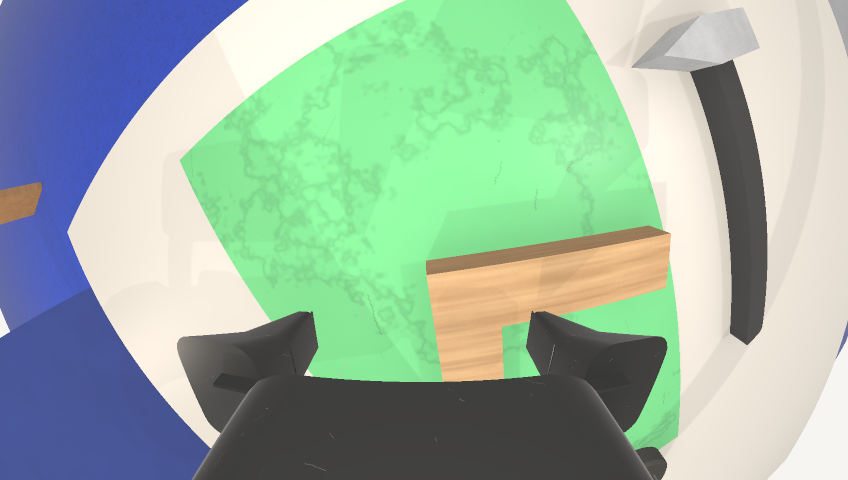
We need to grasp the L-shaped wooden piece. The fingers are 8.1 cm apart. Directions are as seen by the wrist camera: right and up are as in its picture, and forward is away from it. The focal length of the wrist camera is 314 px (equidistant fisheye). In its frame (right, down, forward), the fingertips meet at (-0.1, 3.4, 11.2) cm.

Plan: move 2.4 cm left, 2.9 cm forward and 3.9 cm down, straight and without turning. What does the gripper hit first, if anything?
The L-shaped wooden piece

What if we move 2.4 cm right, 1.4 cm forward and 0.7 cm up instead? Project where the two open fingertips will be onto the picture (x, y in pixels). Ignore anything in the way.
(380, 306) and (568, 302)
